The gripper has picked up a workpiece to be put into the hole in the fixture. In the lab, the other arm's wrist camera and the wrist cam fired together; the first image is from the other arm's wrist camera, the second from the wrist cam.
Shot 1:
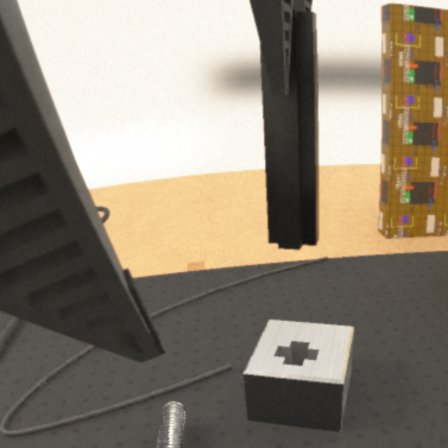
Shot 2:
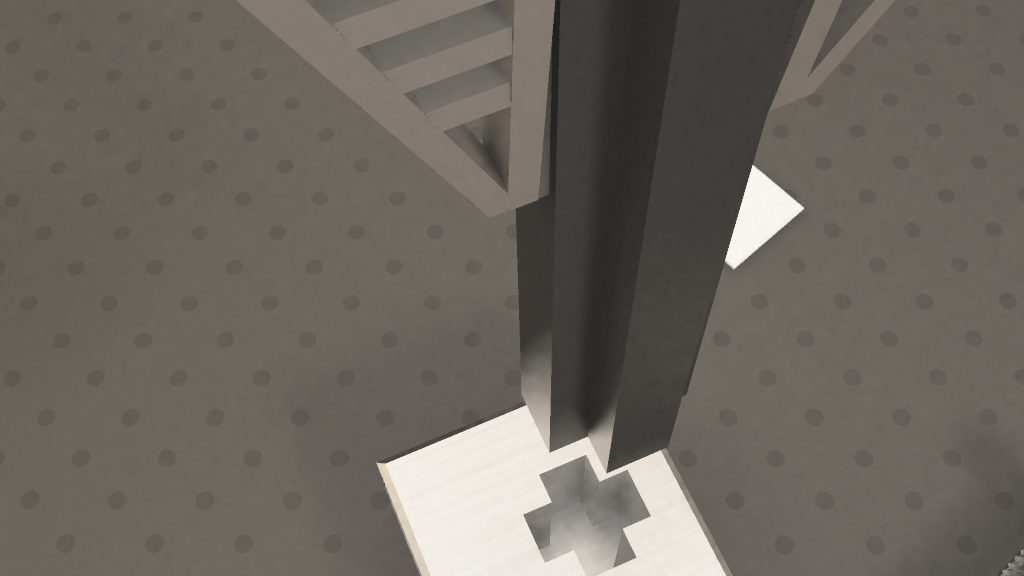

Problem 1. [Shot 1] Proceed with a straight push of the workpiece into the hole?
Yes. It's lined up and straight, so guide it straight in.
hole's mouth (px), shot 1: (296, 352)
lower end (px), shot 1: (294, 240)
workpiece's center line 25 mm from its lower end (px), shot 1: (292, 174)
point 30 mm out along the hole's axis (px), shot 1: (295, 288)
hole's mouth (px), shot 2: (586, 515)
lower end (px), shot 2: (603, 394)
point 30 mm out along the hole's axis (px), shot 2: (595, 450)
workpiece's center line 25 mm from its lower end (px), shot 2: (616, 297)
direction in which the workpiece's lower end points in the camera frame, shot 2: [0.02, 0.46, 0.89]
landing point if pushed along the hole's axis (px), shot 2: (587, 515)
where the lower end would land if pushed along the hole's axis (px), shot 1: (296, 352)
